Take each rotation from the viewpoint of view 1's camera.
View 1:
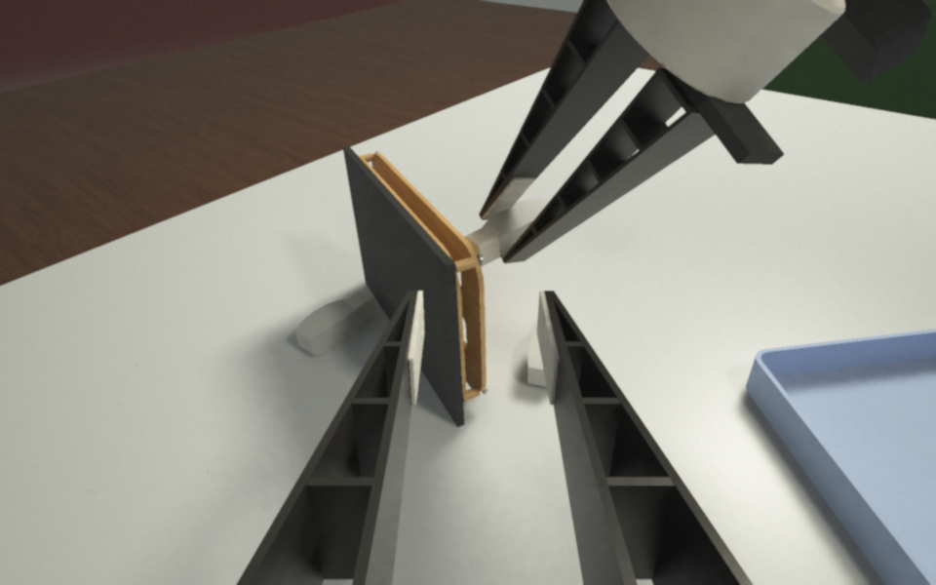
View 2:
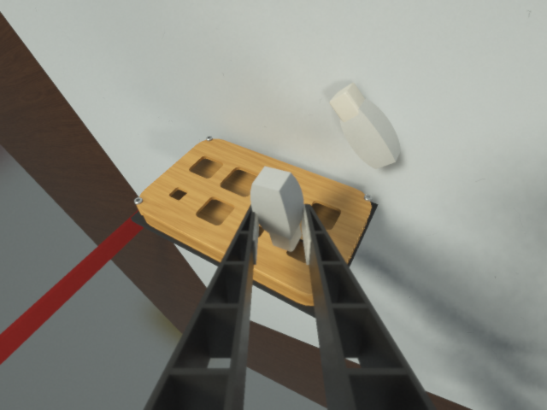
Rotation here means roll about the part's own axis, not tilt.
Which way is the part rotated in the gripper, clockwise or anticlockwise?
Anticlockwise

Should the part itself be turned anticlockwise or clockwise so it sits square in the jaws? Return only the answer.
Clockwise
